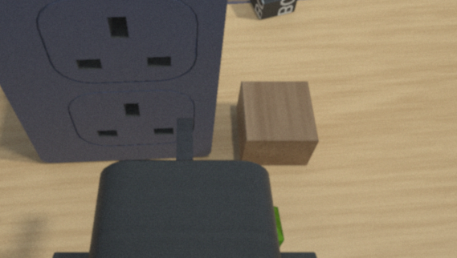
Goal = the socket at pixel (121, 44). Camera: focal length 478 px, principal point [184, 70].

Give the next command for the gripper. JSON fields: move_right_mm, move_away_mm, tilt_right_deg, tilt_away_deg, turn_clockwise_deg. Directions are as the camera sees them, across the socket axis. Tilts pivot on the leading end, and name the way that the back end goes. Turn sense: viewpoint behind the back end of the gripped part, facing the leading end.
{"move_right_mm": -17.7, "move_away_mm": -2.9, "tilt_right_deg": 3, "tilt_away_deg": 8, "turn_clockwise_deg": 0}
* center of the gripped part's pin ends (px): [184, 143]
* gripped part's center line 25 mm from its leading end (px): [184, 232]
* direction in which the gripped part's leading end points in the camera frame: [0.00, -0.72, 0.70]
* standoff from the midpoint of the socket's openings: 32.1 mm
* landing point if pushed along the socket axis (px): [179, 49]
